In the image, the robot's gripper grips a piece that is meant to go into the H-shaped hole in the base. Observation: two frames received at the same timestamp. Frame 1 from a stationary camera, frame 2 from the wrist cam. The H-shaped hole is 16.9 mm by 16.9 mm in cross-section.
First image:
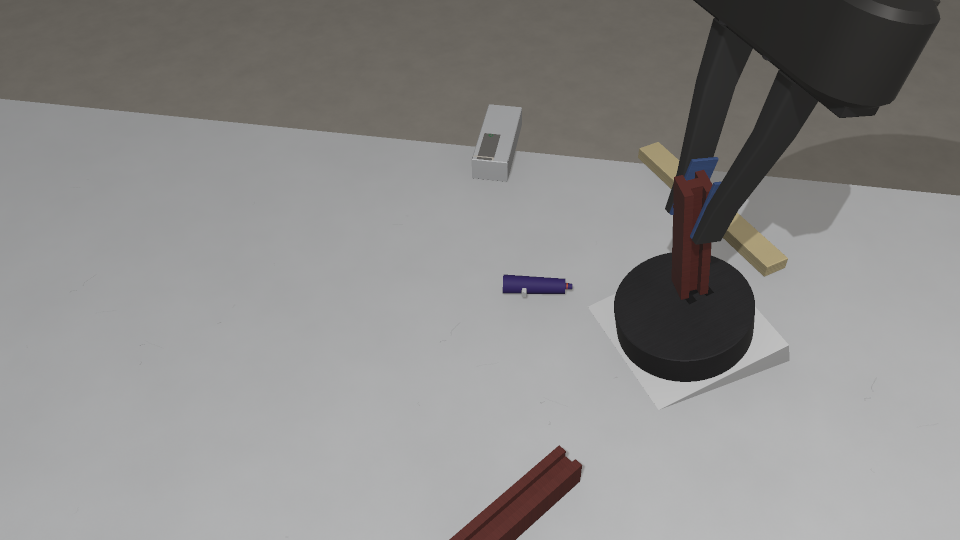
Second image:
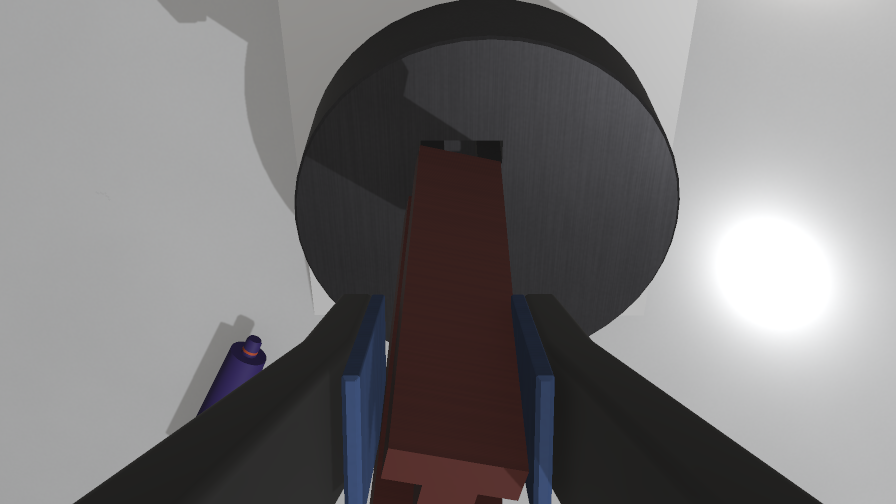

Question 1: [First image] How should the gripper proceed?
Swing the piece's back end 2° left and 2° closer to the camera, pivoting on its tip. Twist it 12° counterclockwise, as seen from its back end. Move the piece 2.5 mm right and 0.6 mm closer to the camera. Then guide it straight in.

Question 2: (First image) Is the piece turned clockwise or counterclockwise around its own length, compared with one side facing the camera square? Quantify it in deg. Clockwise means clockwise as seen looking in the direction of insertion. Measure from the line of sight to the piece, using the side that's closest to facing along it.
22° counterclockwise

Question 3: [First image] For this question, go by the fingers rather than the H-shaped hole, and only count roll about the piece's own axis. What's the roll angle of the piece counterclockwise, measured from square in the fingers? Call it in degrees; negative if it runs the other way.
-12
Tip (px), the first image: [689, 286]
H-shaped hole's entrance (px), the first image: [693, 289]
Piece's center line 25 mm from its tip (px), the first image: [690, 258]
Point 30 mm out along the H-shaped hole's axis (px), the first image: [693, 256]
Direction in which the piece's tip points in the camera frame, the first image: [0.15, 0.66, 0.73]
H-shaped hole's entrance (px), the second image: [460, 177]
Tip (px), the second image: [451, 189]
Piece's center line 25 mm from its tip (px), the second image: [450, 252]
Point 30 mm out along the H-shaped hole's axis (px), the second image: [462, 261]
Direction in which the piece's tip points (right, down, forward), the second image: [0.01, -0.52, 0.85]
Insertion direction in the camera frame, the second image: [0.00, -0.57, 0.82]
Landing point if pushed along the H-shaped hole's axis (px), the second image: [451, 185]
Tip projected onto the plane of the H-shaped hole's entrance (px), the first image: [689, 288]

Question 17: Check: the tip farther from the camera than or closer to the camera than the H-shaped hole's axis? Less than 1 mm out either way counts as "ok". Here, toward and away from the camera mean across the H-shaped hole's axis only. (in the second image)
Farther

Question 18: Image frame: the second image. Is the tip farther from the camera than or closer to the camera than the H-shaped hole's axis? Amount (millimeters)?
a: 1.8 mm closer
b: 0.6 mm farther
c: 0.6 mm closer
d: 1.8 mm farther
d
